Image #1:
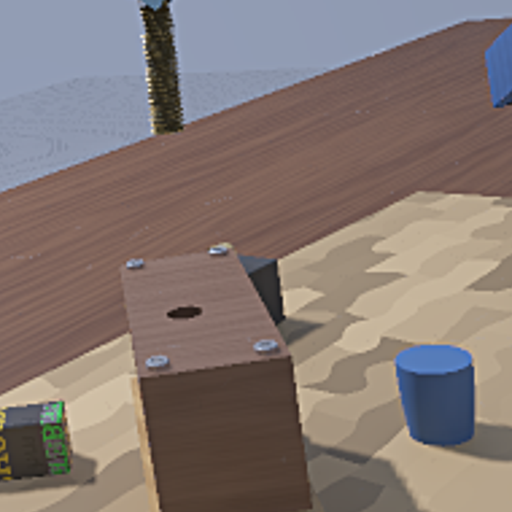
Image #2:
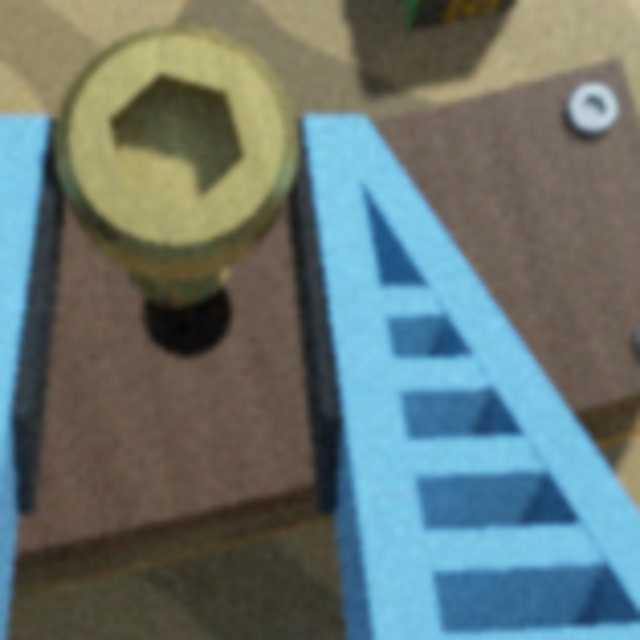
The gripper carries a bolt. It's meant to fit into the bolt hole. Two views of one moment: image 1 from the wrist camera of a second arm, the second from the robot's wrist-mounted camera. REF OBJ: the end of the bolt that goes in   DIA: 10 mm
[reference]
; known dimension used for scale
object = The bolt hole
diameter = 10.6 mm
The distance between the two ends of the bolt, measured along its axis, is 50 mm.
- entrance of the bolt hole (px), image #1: (184, 312)
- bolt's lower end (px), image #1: (168, 131)
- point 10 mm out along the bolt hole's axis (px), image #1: (180, 280)
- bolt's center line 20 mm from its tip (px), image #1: (161, 62)
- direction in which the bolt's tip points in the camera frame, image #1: [0.12, 0.98, 0.15]
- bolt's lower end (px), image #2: (176, 251)
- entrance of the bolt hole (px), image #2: (187, 312)
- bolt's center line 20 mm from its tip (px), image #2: (176, 214)
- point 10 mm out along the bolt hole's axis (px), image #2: (184, 298)
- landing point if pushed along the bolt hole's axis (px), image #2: (190, 338)
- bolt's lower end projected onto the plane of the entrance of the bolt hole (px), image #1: (195, 311)
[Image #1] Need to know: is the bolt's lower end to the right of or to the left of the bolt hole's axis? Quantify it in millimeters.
3 mm right
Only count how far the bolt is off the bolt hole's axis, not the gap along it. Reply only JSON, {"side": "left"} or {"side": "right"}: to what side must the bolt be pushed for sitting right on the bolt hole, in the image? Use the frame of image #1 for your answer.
{"side": "left"}
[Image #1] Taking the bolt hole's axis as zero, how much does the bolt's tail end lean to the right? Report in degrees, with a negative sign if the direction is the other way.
2.7
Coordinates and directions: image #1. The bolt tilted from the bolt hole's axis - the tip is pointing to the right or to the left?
left
